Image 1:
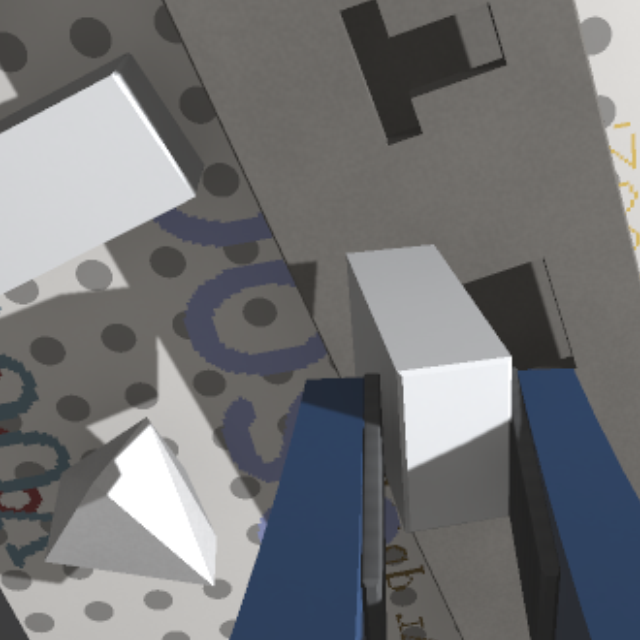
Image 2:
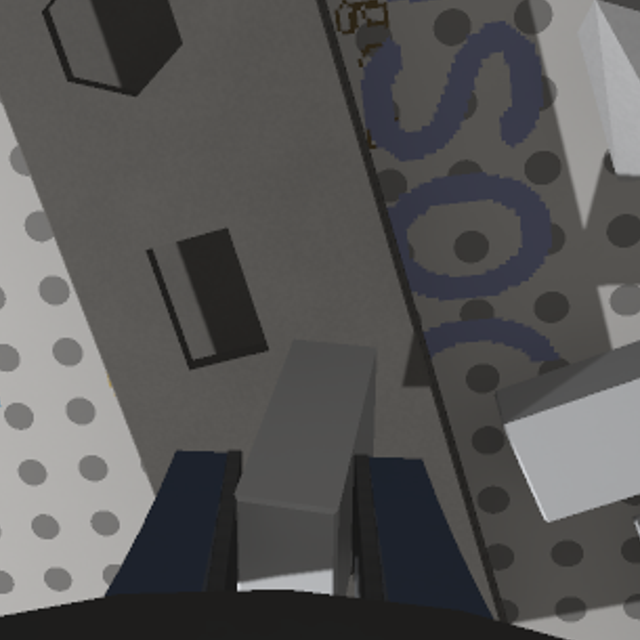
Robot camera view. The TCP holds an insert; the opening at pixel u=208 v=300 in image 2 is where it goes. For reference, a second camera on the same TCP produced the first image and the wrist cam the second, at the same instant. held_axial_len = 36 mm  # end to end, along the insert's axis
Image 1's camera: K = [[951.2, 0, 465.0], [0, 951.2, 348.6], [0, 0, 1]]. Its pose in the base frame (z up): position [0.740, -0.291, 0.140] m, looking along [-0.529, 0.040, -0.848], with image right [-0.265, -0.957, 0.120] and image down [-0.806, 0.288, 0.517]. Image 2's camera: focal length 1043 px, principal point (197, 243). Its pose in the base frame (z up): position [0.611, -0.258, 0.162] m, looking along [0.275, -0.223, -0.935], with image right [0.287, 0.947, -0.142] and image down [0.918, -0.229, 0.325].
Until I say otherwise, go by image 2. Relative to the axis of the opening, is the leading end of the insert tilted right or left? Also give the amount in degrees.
right, 7°

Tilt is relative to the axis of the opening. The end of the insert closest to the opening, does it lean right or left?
It leans right.

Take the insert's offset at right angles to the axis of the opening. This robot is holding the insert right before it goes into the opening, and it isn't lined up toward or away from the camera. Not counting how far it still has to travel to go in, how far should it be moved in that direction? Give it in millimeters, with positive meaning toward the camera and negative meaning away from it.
+6.6 mm

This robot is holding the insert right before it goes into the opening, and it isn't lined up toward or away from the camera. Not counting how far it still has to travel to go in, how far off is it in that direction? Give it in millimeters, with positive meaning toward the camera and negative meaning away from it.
-6.6 mm

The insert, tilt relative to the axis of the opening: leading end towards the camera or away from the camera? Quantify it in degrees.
towards, 7°

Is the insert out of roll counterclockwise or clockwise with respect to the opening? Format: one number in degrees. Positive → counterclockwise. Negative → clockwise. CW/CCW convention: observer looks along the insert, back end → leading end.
-17

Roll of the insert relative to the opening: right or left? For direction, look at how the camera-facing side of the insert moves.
right

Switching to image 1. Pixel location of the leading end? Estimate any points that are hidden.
(393, 315)

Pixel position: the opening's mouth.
(519, 328)

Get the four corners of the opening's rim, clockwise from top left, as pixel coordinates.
(458, 285), (543, 257), (576, 368), (497, 394)

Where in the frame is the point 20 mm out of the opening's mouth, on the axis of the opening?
(544, 402)

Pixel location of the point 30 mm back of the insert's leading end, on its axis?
(445, 422)

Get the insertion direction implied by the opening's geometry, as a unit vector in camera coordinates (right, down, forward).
[-0.12, -0.52, 0.85]

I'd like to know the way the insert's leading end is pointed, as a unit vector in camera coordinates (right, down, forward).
[-0.25, -0.41, 0.87]

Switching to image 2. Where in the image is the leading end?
(334, 399)

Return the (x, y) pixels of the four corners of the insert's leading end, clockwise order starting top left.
(297, 340), (373, 348), (370, 457), (297, 448)

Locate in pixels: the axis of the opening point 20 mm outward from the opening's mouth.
(188, 356)

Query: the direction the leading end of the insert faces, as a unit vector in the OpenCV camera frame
[0.27, -0.41, 0.87]

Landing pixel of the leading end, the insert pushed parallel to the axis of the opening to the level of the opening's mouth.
(335, 365)

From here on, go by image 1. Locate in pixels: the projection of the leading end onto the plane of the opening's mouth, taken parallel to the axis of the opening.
(389, 277)
